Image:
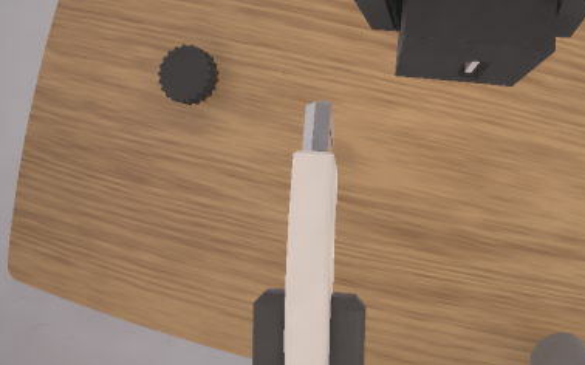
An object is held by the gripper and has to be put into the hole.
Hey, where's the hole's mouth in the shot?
x=472, y=70

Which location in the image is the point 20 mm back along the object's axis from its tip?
x=313, y=224

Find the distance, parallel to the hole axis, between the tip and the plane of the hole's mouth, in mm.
11.7 mm

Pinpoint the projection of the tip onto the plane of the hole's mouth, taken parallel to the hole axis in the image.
x=327, y=50

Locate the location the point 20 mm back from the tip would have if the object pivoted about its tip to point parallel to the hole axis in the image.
x=312, y=225

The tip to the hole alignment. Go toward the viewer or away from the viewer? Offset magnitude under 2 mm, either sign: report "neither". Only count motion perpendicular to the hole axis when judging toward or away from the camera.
Away

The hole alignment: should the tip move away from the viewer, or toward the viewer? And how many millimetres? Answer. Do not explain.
Away, 6.5 mm

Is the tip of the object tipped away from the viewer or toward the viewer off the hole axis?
Away

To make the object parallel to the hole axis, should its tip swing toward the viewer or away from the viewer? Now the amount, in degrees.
Toward, 10 deg

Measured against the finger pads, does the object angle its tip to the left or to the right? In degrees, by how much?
Left, 1 deg

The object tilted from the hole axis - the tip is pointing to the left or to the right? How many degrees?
Left, 1 deg
